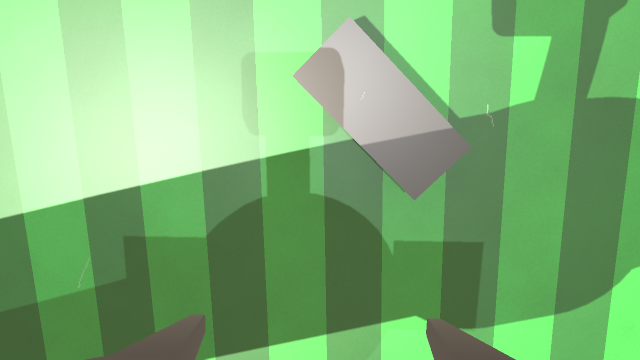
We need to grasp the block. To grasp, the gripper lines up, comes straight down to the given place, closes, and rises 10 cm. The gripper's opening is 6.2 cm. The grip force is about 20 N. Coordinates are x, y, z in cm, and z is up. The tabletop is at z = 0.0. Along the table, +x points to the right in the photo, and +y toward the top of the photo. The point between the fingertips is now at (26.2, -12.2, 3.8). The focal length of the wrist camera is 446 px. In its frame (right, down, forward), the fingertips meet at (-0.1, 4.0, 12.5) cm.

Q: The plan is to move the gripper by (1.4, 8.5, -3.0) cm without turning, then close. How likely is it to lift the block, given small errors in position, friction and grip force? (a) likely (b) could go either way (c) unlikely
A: c

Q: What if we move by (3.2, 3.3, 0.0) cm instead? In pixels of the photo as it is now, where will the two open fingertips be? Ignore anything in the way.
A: (321, 209) and (554, 213)

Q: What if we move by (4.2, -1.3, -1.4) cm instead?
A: (351, 337) and (546, 340)

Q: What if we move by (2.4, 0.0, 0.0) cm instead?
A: (290, 322) and (511, 325)

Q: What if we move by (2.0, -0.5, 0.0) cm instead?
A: (276, 338) and (496, 341)

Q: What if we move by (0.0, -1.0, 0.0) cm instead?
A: (207, 354) and (424, 358)

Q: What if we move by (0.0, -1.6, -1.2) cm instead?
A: (217, 349) and (415, 352)
